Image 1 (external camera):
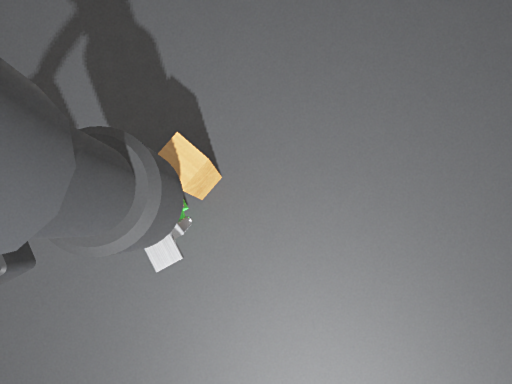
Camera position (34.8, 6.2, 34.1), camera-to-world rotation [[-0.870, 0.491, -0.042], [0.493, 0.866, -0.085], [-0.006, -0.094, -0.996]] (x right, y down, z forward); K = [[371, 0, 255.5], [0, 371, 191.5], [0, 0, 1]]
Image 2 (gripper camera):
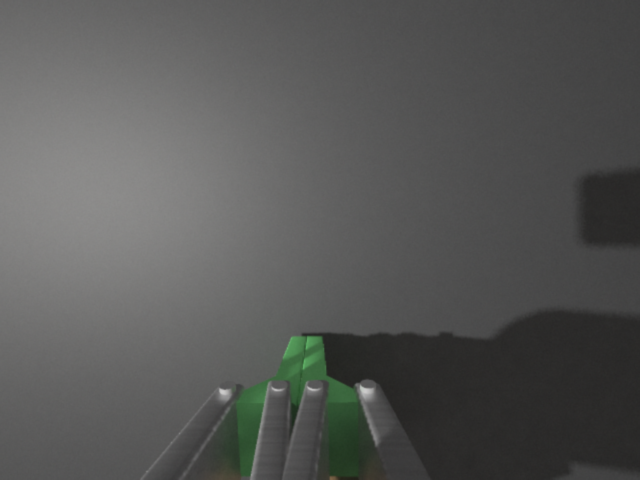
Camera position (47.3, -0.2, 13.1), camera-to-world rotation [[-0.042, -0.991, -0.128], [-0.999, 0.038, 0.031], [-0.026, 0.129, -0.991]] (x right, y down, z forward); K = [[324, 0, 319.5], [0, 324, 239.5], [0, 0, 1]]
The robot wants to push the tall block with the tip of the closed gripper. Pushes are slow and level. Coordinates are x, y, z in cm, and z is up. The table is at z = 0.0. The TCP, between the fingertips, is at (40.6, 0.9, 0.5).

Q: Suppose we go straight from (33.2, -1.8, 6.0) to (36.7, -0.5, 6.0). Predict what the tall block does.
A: It starts to tip over.
